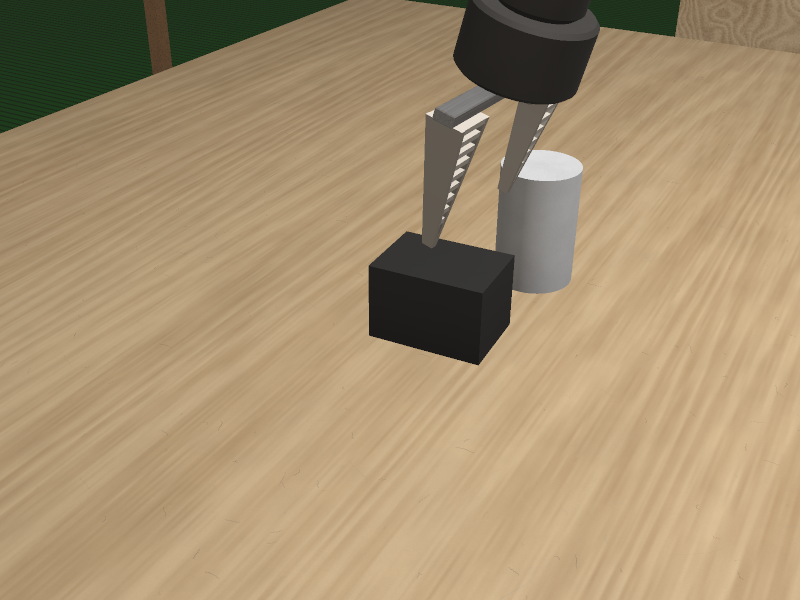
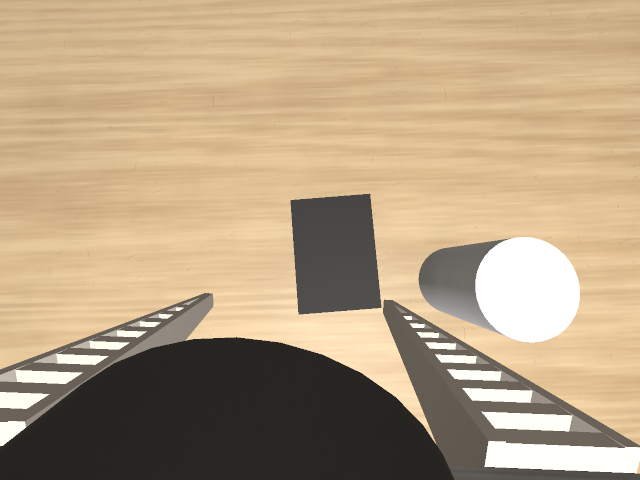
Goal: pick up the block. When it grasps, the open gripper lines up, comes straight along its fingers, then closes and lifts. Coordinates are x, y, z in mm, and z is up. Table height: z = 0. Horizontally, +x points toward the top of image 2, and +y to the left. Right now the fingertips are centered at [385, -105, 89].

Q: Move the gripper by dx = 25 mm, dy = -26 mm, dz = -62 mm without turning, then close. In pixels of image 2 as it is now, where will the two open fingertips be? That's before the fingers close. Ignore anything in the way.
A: [288, 251] and [400, 255]

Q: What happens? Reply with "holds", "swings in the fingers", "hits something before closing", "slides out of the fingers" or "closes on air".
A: holds

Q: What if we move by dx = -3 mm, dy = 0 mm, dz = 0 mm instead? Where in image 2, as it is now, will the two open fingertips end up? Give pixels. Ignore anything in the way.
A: [213, 307] and [384, 313]

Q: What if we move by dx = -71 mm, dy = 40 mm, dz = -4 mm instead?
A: [120, 464] and [293, 472]
